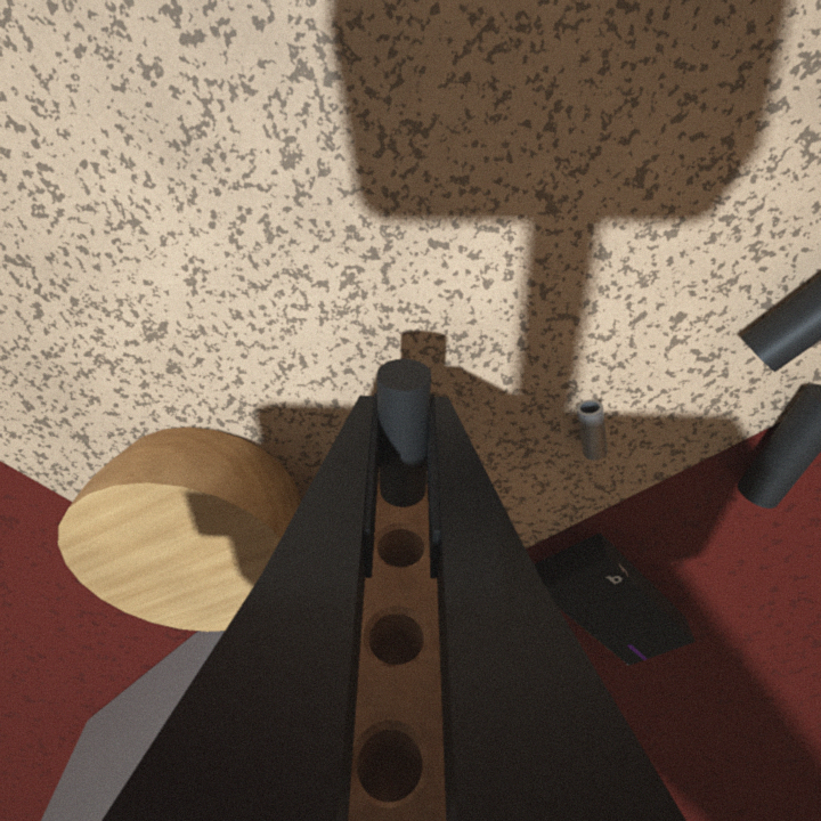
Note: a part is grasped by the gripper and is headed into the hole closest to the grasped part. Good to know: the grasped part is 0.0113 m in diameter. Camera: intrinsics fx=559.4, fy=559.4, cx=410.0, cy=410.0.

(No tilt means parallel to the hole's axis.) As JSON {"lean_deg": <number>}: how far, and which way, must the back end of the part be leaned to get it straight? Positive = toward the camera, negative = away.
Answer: {"lean_deg": -2}
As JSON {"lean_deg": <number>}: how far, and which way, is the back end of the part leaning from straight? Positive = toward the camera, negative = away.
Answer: {"lean_deg": 2}
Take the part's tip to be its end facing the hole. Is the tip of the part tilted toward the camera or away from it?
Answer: away
